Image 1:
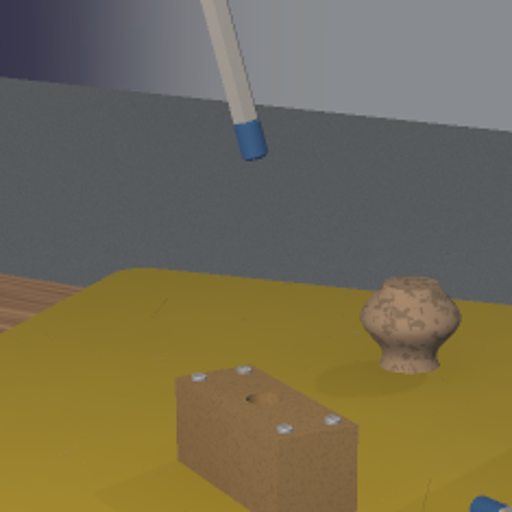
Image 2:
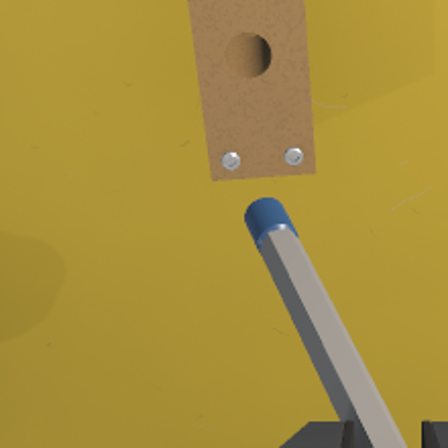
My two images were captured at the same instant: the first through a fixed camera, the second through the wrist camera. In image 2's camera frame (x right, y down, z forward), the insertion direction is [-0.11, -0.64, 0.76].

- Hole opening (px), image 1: (264, 398)
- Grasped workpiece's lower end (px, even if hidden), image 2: (263, 212)
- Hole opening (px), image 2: (248, 55)
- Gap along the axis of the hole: 72.9 mm
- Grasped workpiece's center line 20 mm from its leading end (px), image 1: (238, 90)
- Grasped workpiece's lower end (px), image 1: (256, 157)
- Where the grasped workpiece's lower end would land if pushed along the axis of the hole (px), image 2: (253, 66)
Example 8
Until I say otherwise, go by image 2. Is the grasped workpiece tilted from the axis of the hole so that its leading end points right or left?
Left
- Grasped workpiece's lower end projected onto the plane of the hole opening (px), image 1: (257, 396)
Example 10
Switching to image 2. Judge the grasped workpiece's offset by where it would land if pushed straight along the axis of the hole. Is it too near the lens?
No
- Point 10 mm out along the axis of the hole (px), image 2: (249, 71)
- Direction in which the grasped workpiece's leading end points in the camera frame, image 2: [-0.34, -0.68, 0.65]
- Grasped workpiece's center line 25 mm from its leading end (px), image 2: (301, 288)
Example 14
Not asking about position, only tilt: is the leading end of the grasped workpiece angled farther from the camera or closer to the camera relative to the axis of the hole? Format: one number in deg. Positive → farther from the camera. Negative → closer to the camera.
-6
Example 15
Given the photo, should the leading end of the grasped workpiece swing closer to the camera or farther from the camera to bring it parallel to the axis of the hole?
Farther
